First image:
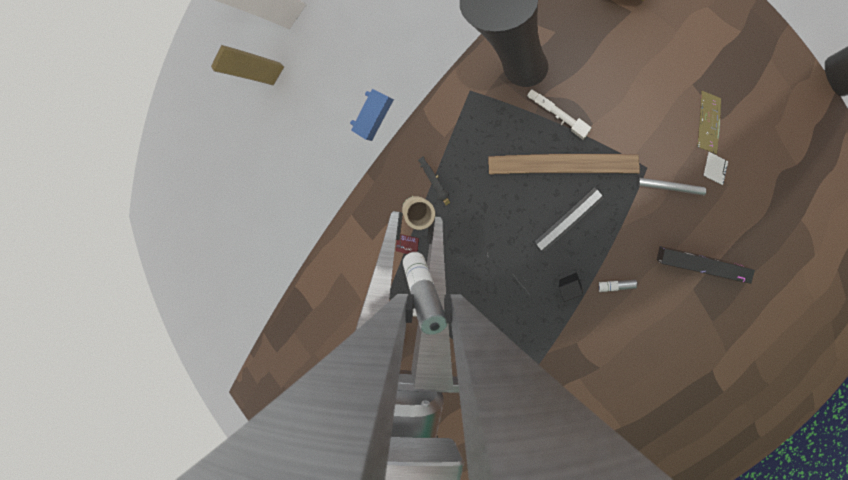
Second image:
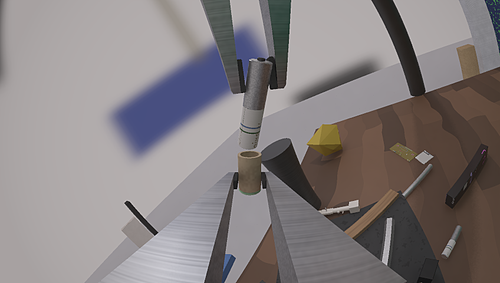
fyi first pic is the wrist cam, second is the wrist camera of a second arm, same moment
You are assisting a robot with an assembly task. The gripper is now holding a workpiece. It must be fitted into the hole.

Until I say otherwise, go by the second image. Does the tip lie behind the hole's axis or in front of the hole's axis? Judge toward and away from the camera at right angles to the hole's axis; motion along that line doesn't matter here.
In front
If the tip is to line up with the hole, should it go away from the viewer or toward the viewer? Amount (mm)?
Away, 21.6 mm
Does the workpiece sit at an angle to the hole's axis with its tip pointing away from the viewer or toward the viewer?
Away
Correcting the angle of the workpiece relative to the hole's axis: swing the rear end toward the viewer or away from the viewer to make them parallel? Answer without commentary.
Away
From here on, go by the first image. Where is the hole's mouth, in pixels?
(419, 214)
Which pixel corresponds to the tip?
(413, 261)
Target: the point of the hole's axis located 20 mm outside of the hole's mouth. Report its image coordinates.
(423, 218)
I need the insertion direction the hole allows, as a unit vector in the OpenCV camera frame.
[-0.10, -0.18, 0.98]
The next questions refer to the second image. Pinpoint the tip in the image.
(247, 144)
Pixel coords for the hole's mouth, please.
(249, 154)
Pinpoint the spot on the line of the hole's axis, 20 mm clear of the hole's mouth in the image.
(249, 124)
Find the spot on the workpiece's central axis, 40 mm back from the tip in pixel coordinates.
(259, 69)
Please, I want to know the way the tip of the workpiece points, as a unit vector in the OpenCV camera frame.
[-0.14, 0.83, 0.53]
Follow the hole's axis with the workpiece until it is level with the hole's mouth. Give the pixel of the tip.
(247, 166)
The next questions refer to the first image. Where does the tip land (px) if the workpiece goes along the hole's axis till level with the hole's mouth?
(412, 255)
